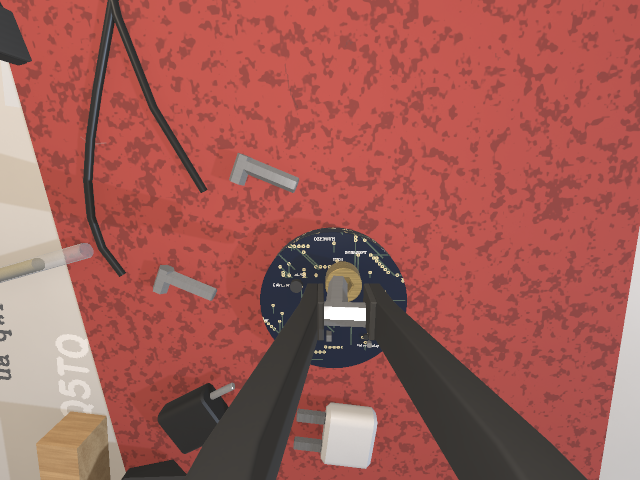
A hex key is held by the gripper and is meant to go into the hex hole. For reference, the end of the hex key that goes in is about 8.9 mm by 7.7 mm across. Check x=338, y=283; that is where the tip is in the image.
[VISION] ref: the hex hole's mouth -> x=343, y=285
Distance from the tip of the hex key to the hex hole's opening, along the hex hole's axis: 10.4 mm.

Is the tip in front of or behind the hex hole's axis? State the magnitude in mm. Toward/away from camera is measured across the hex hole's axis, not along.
5.8 mm in front
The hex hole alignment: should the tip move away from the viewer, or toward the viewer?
away
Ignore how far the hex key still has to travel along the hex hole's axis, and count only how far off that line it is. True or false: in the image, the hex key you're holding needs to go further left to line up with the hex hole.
False
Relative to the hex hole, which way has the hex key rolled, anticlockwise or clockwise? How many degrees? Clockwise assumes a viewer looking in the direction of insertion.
1° clockwise
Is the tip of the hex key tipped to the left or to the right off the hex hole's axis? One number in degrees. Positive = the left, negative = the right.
-3
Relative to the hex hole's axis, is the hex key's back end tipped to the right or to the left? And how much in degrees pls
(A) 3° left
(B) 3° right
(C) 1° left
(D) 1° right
A
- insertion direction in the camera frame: [0.03, -0.23, 0.97]
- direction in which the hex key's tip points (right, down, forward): [0.08, -0.23, 0.97]
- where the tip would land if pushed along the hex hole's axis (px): x=337, y=275
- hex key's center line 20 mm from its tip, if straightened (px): x=339, y=301
